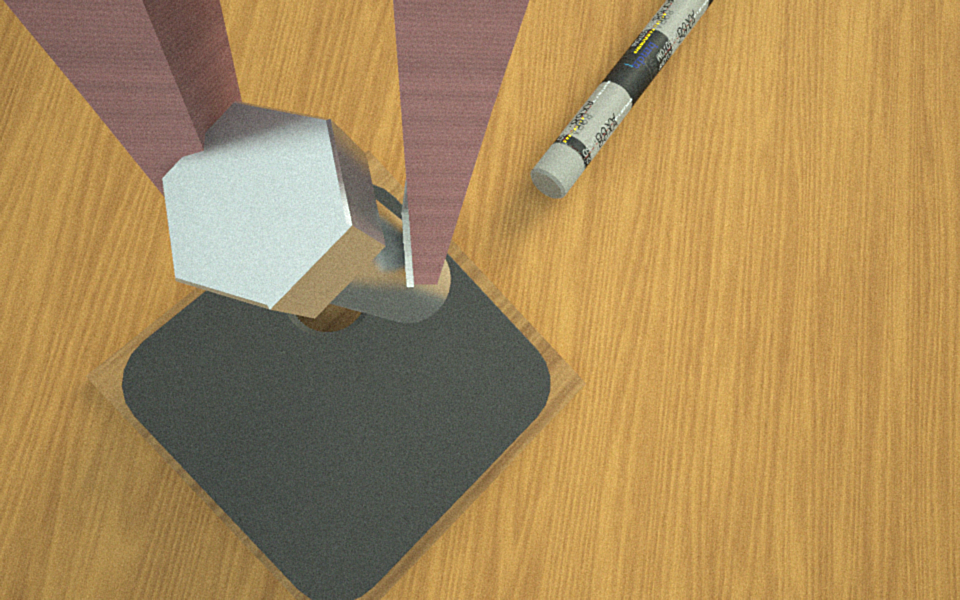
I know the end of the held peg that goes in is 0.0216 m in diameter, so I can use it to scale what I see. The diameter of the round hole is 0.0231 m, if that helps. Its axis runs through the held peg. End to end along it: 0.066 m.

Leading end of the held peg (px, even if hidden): [412, 282]
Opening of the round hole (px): [327, 293]
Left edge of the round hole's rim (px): [288, 293]
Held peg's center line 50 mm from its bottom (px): [312, 231]
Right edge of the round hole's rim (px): [366, 294]
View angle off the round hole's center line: 11°
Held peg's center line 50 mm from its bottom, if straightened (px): [422, 230]
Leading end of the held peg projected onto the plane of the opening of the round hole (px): [409, 298]

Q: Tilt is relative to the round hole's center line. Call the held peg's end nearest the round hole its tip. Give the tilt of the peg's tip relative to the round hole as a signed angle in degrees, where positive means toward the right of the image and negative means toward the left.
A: +21°

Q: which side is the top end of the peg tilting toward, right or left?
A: left

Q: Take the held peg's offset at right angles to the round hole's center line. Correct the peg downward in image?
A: No
